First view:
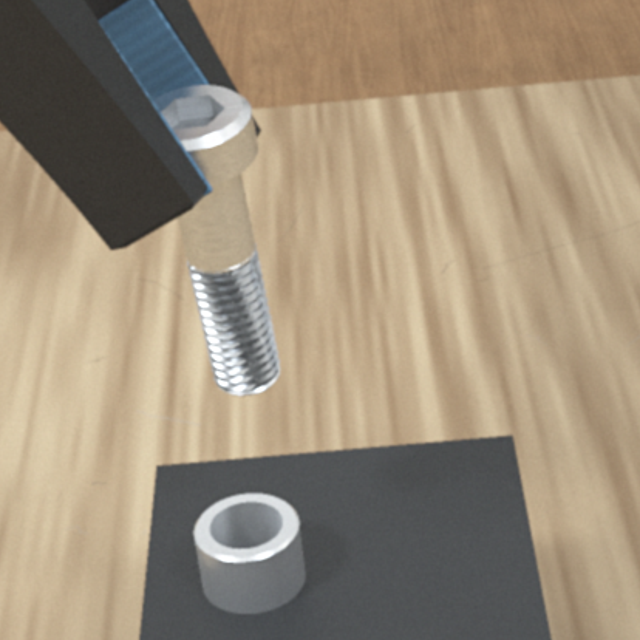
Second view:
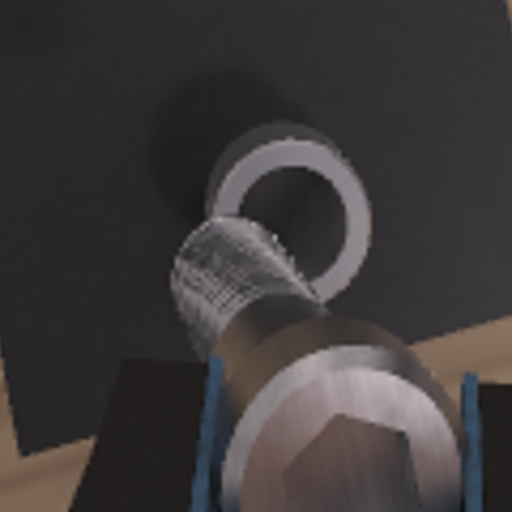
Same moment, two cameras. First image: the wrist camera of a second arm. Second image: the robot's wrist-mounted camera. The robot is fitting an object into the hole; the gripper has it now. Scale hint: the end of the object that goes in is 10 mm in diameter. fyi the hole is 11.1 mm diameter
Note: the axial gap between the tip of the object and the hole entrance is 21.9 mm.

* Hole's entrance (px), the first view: (246, 525)
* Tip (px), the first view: (248, 375)
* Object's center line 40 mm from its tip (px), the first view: (197, 143)
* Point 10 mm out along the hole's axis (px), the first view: (238, 472)
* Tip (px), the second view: (228, 274)
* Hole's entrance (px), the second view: (292, 225)
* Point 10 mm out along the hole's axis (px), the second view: (303, 249)
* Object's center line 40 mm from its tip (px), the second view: (334, 459)
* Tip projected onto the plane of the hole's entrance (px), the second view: (213, 217)
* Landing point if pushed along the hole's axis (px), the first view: (264, 493)
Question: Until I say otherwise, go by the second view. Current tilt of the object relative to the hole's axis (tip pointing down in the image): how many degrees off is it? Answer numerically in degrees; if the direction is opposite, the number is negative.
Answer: -1.8
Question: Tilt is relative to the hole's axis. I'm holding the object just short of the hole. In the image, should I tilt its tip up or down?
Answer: Down
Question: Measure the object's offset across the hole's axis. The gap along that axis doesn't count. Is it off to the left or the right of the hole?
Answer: left
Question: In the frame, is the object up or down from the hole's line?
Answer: It's up from the line in the frame.
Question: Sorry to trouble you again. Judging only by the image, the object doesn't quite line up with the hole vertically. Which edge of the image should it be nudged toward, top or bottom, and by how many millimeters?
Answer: Bottom, 1 mm
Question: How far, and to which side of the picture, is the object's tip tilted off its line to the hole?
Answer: 5.7° to the left
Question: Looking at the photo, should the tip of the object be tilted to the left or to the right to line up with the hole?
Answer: To the right.
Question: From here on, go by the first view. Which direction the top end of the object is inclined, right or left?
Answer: It is inclined to the left.
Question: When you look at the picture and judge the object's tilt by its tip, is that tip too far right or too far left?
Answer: The tip is too far right.
